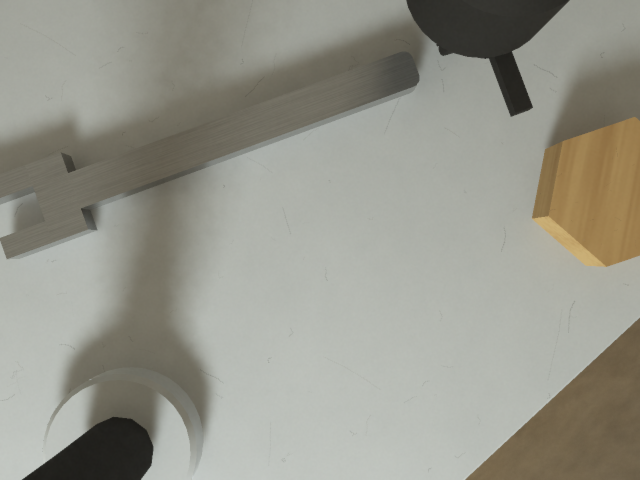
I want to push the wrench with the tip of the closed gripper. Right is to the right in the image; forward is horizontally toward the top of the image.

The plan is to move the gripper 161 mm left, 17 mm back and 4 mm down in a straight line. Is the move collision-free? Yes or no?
No
